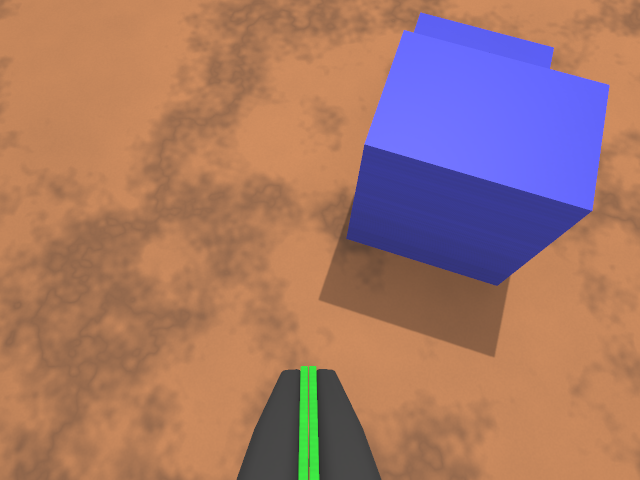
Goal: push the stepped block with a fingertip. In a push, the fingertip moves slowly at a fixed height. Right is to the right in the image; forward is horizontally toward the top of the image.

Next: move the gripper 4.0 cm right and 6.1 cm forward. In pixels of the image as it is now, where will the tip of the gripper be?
(451, 159)

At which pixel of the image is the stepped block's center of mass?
(459, 153)

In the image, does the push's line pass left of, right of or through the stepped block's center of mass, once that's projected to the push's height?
Through it

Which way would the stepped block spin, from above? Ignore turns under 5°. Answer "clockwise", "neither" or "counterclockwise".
neither

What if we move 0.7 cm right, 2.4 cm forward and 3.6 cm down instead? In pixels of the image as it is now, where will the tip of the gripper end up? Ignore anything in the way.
(330, 317)

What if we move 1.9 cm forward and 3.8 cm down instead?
(309, 334)
